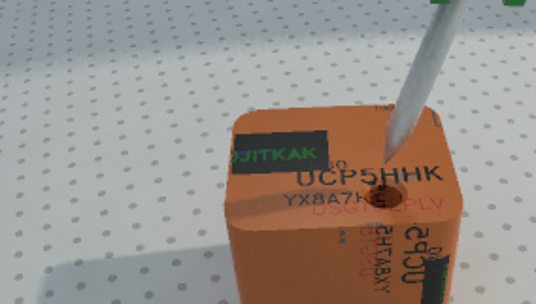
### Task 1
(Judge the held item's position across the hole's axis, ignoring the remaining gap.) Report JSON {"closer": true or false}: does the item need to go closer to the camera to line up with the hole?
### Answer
{"closer": true}

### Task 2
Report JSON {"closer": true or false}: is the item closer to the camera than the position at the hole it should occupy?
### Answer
{"closer": false}

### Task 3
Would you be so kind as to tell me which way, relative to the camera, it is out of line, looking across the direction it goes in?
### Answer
Away from the camera

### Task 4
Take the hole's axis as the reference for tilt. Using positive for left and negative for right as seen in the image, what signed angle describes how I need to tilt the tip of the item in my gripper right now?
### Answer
-16.8°

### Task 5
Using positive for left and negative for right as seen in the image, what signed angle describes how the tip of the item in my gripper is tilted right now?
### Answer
16.8°
